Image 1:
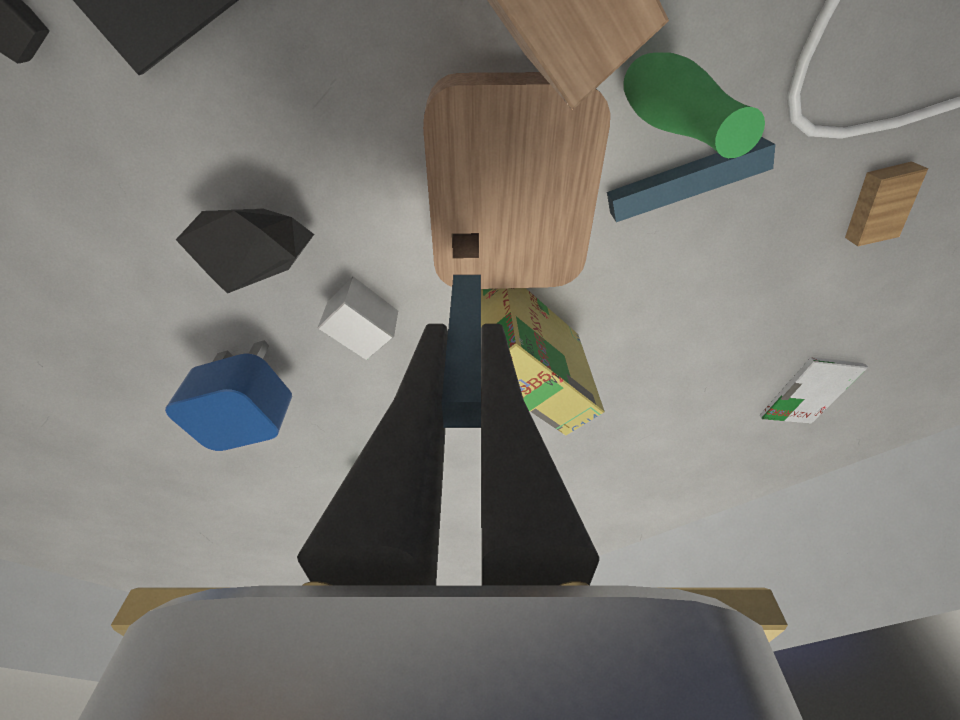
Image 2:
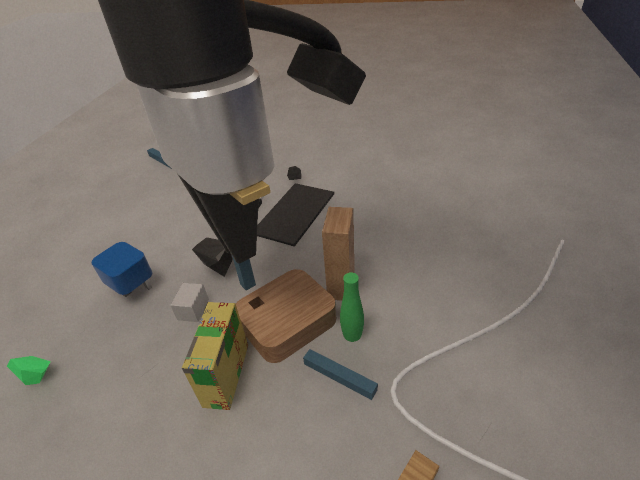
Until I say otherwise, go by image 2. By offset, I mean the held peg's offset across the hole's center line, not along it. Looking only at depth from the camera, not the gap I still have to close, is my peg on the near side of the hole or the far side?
It's on the near side.
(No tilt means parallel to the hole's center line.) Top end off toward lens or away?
away
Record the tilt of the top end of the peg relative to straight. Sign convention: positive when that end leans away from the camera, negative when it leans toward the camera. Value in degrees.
3°
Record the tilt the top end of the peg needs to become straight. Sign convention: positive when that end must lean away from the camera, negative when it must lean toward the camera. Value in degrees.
-3°
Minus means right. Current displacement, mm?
2.8 mm
